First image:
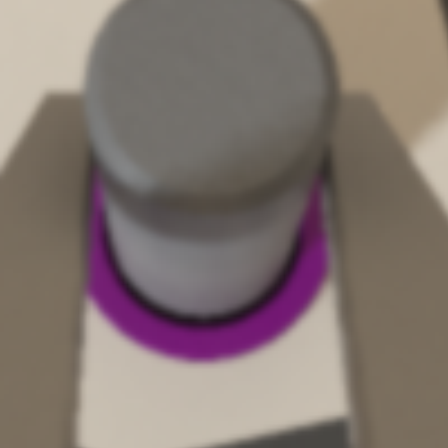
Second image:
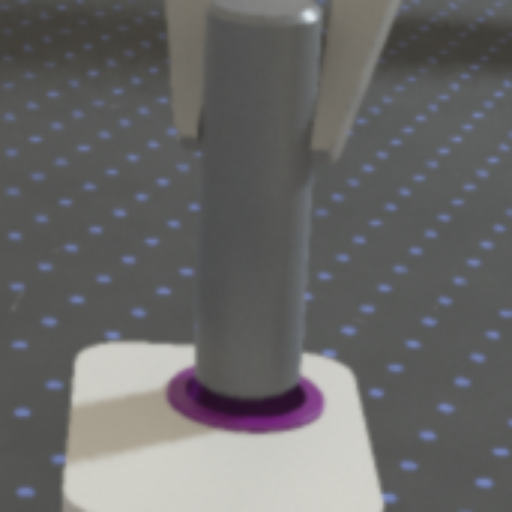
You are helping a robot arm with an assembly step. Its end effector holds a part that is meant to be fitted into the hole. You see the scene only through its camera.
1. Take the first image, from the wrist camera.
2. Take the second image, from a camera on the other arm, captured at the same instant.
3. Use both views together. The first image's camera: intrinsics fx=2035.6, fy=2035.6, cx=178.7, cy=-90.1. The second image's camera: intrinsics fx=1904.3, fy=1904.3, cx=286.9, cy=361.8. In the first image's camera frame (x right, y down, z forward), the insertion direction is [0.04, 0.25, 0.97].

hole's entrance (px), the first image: (202, 225)
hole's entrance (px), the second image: (246, 391)
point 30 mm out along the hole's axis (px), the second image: (261, 228)
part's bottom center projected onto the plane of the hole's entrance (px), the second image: (246, 391)
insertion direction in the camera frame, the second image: [-0.09, 0.91, 0.39]
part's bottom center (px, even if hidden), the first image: (202, 224)
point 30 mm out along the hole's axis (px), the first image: (194, 191)
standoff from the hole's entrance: 2.4 mm
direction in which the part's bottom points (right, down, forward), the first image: [0.00, 0.30, 0.95]
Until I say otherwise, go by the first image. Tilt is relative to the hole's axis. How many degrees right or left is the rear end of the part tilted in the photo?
2° right.
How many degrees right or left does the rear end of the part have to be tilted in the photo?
2° left.
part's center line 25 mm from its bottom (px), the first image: (205, 183)
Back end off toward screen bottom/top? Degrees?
Toward screen top, 3°
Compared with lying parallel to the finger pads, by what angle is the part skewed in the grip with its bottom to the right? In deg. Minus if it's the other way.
0
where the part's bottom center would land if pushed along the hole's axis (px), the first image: (202, 227)
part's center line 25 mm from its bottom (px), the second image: (253, 244)
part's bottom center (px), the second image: (247, 378)
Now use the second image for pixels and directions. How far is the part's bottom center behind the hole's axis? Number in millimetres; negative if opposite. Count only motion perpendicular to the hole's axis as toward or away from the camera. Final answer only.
0.2
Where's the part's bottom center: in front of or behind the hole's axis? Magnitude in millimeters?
0.2 mm behind
